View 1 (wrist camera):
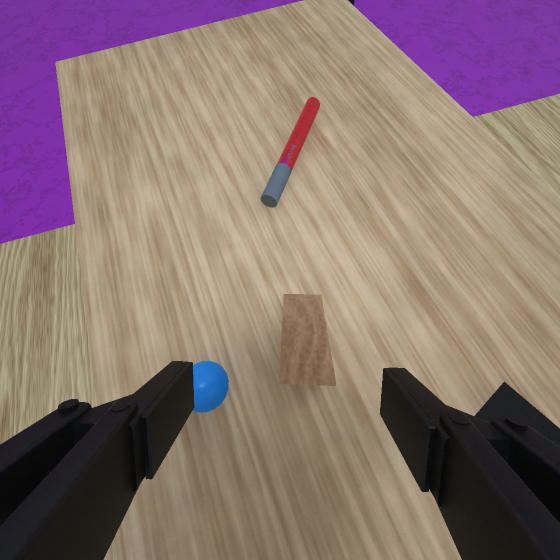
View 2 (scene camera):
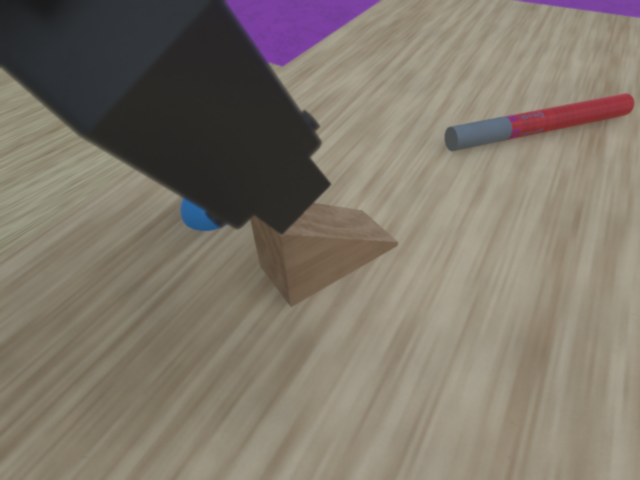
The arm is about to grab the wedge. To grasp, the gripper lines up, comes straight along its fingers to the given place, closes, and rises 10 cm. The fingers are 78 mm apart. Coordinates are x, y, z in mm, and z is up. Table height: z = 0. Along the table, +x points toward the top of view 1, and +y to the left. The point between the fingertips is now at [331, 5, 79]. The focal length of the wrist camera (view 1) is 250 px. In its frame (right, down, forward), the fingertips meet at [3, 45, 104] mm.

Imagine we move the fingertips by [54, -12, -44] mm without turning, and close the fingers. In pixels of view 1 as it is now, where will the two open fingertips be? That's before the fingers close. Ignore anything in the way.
[245, 295] and [364, 298]

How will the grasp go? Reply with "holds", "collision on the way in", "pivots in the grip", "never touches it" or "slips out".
never touches it
